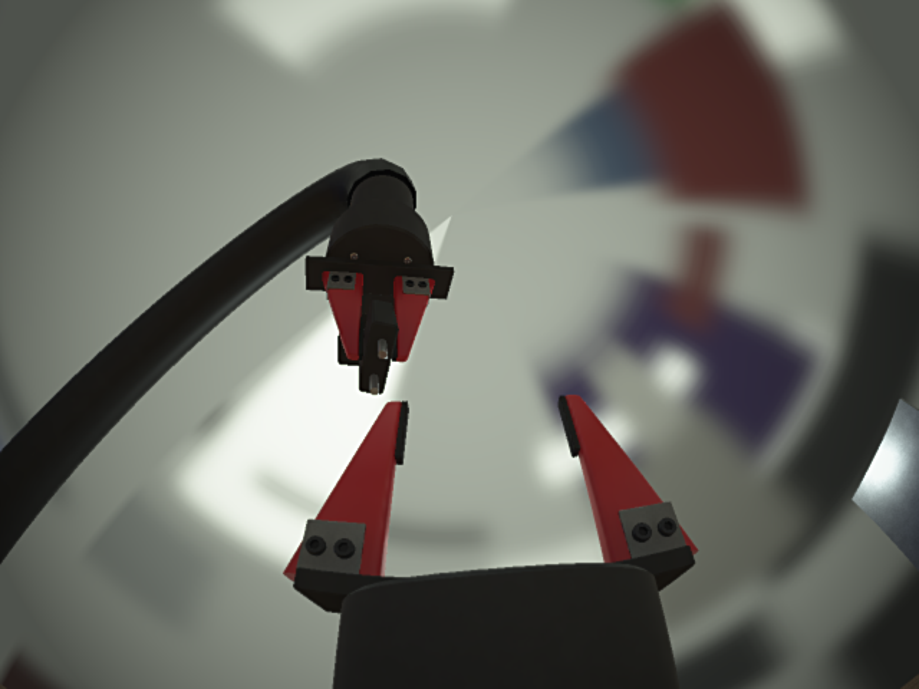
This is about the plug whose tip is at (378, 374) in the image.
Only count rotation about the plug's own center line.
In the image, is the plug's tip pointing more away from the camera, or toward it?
toward
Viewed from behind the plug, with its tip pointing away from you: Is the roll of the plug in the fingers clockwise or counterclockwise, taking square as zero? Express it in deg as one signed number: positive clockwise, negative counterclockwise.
-8.5
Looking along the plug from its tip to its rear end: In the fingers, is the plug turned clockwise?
yes
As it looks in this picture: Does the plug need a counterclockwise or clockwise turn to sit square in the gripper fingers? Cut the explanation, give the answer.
counterclockwise
